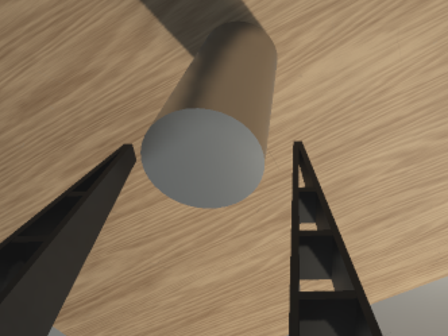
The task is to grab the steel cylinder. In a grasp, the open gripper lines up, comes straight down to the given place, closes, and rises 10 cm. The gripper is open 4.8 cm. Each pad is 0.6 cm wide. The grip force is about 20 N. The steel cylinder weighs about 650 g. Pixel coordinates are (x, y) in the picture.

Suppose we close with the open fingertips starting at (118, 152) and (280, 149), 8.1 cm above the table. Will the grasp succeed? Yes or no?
Yes
